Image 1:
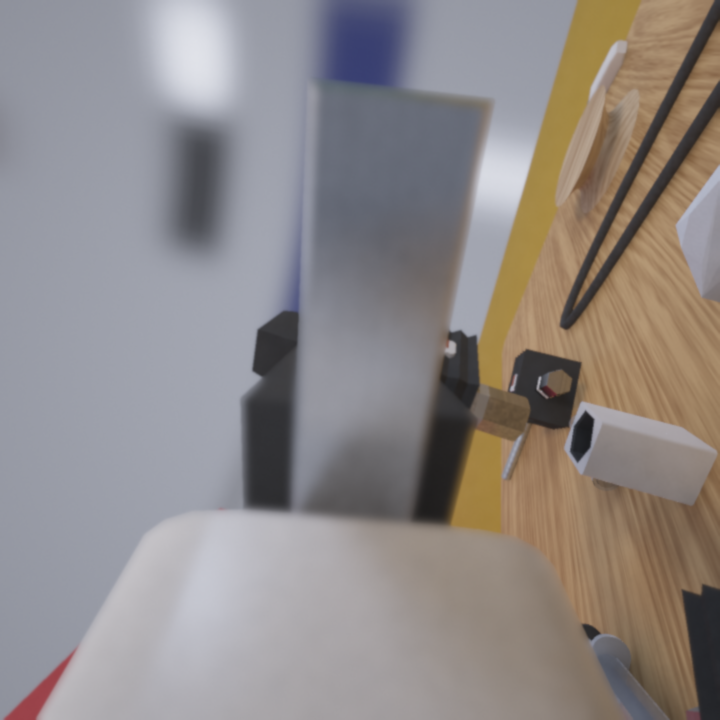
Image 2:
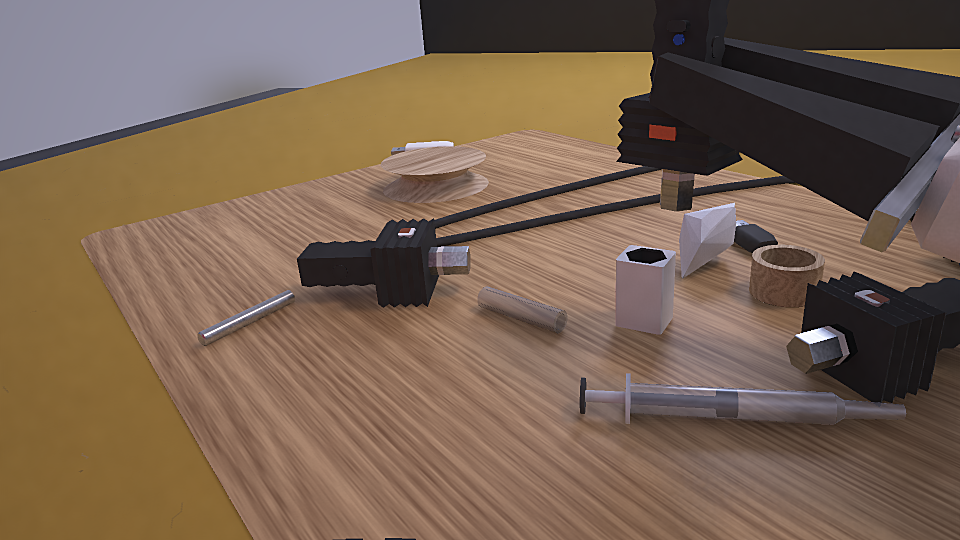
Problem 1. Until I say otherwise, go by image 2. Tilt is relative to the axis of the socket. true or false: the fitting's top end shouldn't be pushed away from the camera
true

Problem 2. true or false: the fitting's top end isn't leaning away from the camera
false

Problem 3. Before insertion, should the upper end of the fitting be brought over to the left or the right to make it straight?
left

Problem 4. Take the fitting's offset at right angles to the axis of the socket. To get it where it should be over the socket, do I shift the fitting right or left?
left

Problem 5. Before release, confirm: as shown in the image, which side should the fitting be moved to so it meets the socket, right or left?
Left

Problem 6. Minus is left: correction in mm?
-10.7 mm
